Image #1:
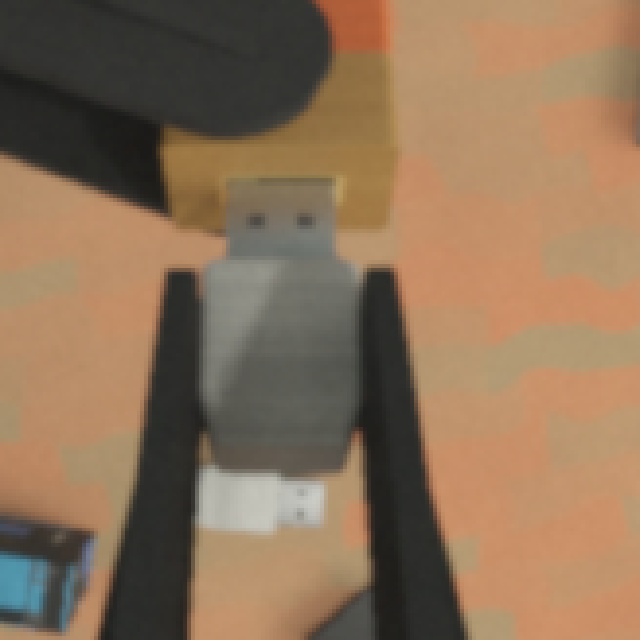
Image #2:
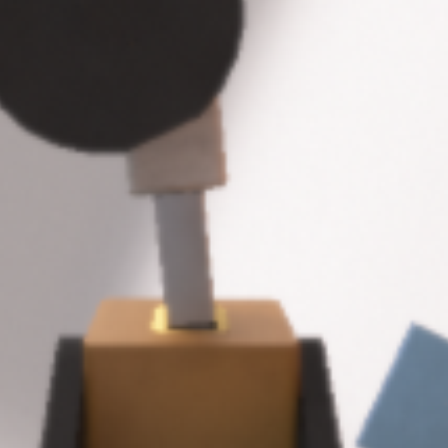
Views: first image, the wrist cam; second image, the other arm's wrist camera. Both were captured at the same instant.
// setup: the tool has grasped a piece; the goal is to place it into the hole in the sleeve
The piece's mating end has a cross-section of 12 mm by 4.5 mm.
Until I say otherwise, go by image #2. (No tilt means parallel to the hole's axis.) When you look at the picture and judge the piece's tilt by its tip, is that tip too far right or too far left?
The tip is too far right.
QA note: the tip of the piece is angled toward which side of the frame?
Right
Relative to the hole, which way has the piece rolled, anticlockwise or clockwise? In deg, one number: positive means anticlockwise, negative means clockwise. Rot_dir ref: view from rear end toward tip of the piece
0.0
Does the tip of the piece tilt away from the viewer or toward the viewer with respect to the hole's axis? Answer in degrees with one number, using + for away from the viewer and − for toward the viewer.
0.4
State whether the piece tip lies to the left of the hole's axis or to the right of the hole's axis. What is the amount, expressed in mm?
0.1 mm right
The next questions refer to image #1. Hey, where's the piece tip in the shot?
(281, 192)
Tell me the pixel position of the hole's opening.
(281, 190)
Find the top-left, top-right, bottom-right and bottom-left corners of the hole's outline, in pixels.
(226, 179), (335, 178), (333, 201), (228, 201)
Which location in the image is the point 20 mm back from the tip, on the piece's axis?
(280, 343)
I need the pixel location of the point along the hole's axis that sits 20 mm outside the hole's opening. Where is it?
(281, 348)
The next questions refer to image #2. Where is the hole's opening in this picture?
(190, 318)
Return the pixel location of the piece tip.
(191, 315)
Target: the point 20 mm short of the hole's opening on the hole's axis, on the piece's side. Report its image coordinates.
(190, 101)
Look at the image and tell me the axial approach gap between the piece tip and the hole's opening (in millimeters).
0.3
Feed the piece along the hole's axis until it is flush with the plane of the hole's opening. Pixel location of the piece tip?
(191, 318)
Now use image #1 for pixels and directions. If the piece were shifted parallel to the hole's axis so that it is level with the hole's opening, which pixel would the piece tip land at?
(281, 190)
